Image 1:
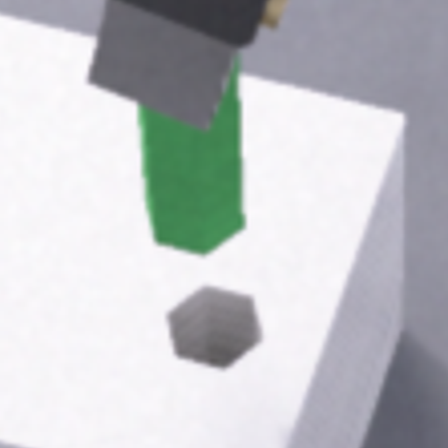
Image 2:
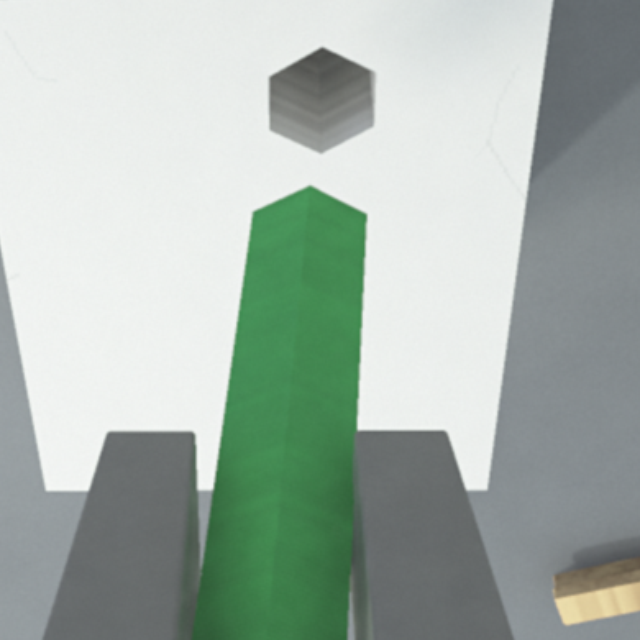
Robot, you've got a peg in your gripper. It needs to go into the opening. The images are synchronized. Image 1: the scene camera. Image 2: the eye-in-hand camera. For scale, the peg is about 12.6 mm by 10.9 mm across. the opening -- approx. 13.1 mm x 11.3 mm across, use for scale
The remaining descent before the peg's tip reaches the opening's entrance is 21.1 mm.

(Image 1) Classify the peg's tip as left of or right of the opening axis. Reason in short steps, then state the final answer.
Leading end at (195, 219), opening at (214, 326)
Gap along the axis ≈ 21.1 mm
Pushed straight in, it lands at (204, 313)
Its miss has a component of 9.6 px left
Scale that way ≈ 8.09 px/mm
Offset = 9.6 / 8.09 = 1.2 mm
Answer: Left
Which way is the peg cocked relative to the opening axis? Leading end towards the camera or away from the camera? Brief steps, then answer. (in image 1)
If it were straight, the peg would be seen about 34° from end-on
It's seen about 37° from end-on
Its rear end leans 37 - 34 = 3° away from the camera, so its leading end points towards the camera
Answer: Towards
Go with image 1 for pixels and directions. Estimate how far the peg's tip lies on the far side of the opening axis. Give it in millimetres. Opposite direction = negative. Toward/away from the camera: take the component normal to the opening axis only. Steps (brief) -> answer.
Image 1: leading end at (195, 219), opening at (214, 326)
Image 2: leading end at (309, 234), opening at (321, 102)
Let g be the gap along the axis, d the offset away from image 1's camera, and s the offset to the right in image 1
s ≈ -1.2 mm
In image 1 it looks 12.9 mm out along the axis: 0.52 g + 0.85 d = 12.9
In image 2 it looks -1.6 mm across the axis (right is positive): -0.94 d - 0.35 s = -1.6
Solving: g = 21.3 mm, d = 2.1 mm
Answer: 2.1
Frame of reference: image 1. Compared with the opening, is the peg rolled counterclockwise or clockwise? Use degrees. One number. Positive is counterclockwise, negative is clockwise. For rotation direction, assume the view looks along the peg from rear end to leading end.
-1
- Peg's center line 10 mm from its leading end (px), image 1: (192, 167)
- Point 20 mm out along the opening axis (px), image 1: (207, 238)
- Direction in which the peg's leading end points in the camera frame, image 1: [-0.07, 0.57, 0.82]
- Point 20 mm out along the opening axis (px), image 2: (325, 211)
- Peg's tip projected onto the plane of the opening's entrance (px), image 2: (307, 118)
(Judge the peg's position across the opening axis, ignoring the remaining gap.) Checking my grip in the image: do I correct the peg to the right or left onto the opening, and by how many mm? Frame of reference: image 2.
Right, 1.6 mm
